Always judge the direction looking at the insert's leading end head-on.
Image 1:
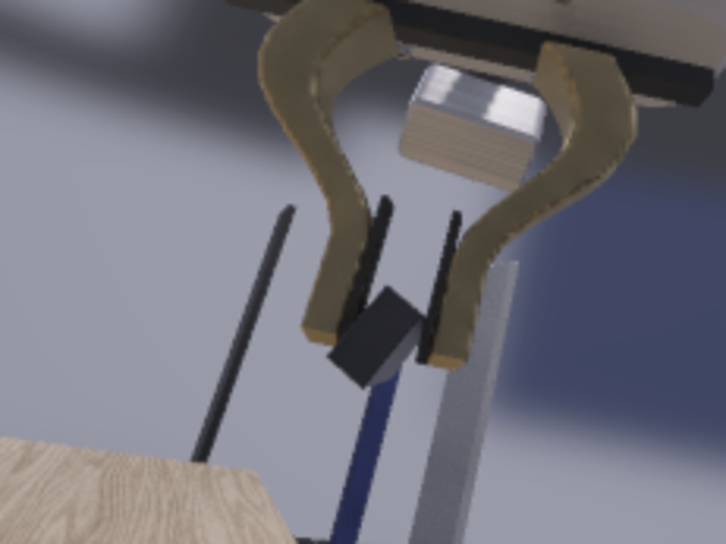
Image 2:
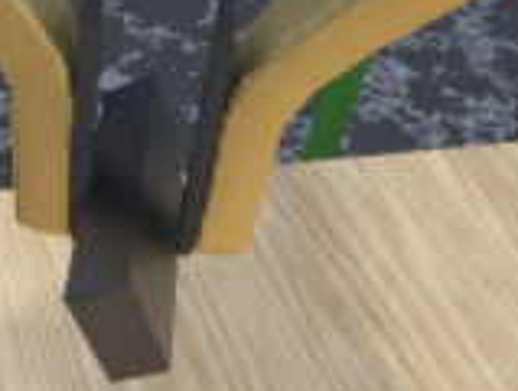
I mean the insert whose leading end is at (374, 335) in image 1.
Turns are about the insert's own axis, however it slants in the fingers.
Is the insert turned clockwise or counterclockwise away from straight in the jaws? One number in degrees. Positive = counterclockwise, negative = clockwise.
-27
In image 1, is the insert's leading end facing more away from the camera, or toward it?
Toward
